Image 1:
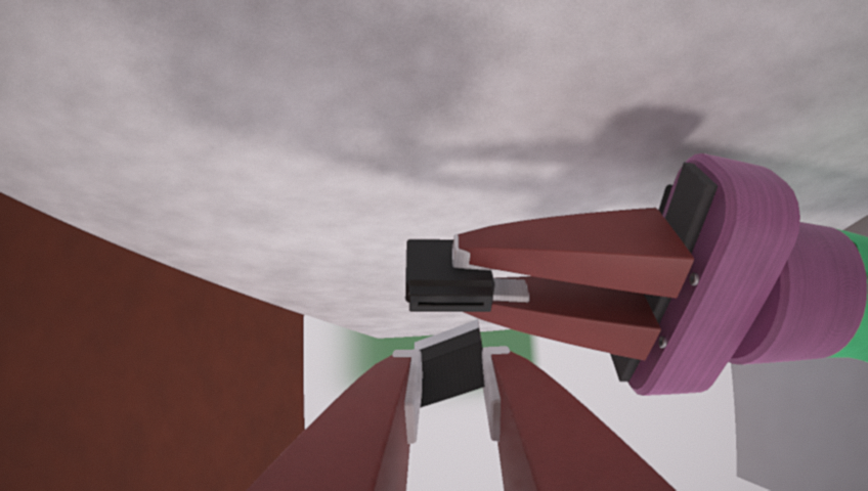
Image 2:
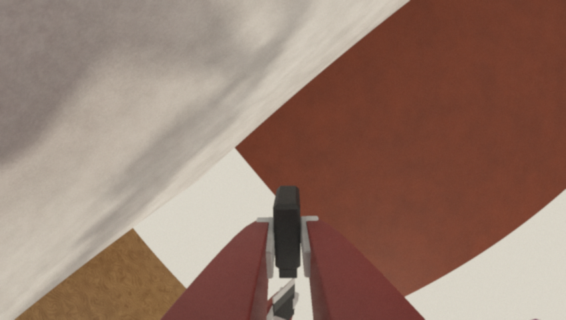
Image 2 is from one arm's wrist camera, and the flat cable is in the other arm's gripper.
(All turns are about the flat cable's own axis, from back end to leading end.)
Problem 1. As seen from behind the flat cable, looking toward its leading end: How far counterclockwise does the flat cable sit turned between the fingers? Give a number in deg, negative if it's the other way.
23.1
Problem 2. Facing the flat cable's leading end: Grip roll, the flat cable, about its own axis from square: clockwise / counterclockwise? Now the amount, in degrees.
23.1° clockwise
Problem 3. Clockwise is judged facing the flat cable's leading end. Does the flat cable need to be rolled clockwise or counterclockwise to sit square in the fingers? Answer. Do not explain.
Counterclockwise
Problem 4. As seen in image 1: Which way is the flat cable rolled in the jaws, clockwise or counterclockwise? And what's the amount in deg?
23.1° counterclockwise
